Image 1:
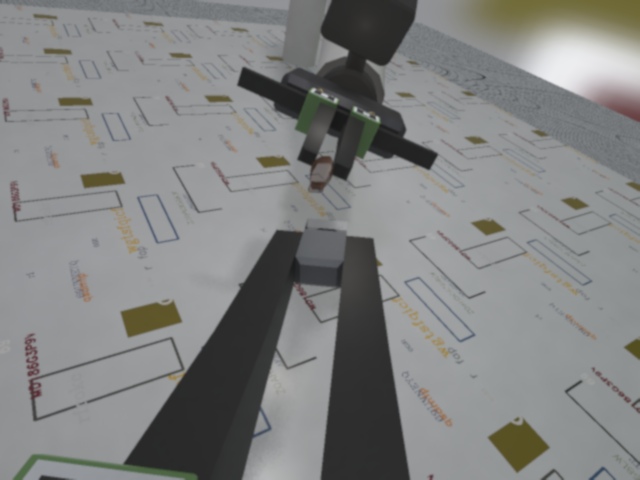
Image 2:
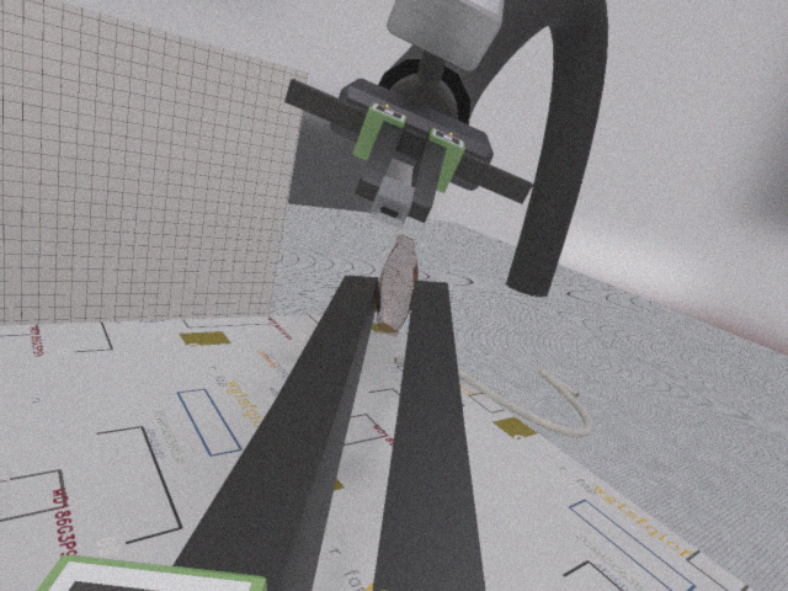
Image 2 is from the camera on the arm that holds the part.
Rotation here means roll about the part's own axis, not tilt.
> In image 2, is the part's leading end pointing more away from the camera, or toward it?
away

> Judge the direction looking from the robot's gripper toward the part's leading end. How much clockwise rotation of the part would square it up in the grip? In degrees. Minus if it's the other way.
-21

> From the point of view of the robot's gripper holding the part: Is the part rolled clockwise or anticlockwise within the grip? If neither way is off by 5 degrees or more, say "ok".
clockwise
